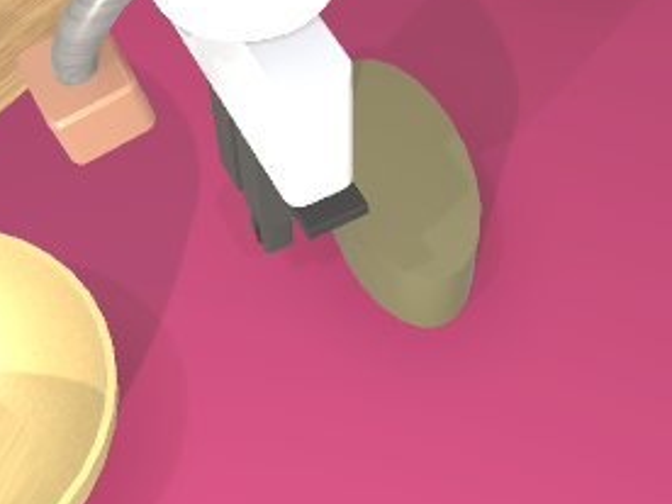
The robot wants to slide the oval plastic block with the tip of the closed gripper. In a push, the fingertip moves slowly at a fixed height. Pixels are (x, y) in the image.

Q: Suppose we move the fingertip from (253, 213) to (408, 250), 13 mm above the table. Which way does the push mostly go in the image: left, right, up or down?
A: right

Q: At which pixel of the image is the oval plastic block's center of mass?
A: (397, 190)

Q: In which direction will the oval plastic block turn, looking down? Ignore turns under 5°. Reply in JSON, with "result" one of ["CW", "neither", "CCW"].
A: {"result": "CCW"}
